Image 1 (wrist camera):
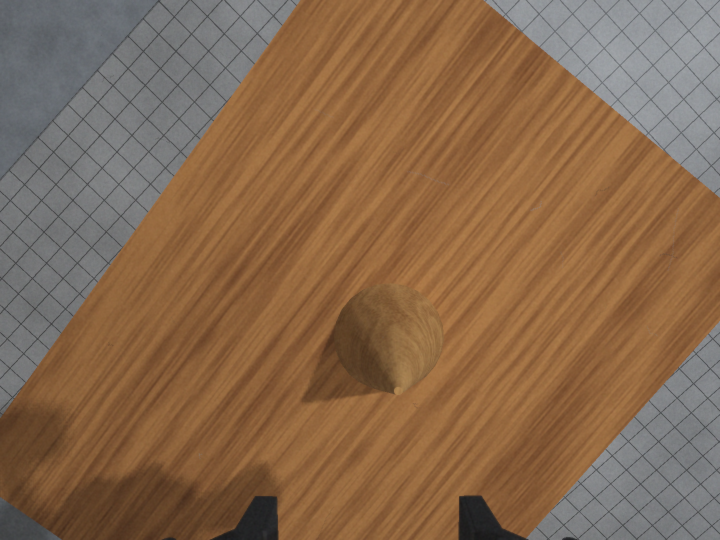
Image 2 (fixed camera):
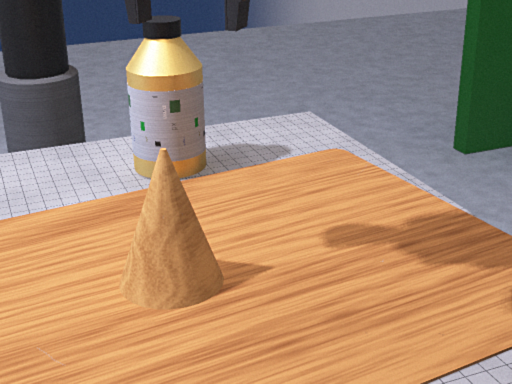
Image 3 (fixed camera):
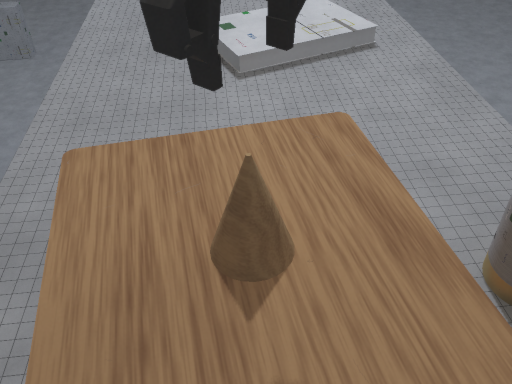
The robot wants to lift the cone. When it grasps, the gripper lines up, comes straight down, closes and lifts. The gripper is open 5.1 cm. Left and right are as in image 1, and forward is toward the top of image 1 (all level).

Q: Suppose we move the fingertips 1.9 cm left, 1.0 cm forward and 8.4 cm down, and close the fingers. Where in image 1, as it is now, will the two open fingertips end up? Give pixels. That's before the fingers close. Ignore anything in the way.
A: (267, 382) and (382, 381)

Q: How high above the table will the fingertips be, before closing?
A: 7.0 cm

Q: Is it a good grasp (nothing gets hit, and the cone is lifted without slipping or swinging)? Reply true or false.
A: false
